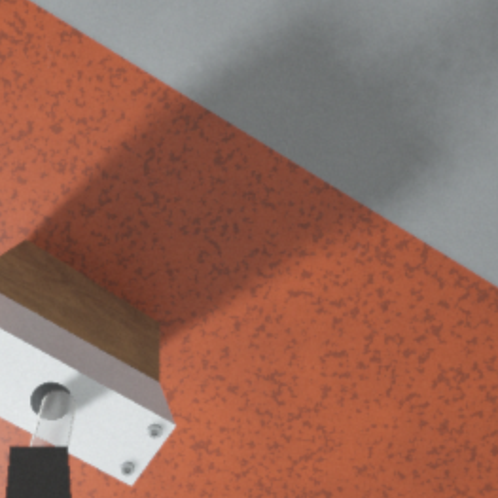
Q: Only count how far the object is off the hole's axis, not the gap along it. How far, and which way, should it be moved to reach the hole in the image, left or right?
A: 3 mm left

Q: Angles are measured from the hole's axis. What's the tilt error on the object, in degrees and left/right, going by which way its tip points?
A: 7.7° right

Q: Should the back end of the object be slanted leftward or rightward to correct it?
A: It should be slanted rightward.

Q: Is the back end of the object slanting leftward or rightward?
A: It slants leftward.
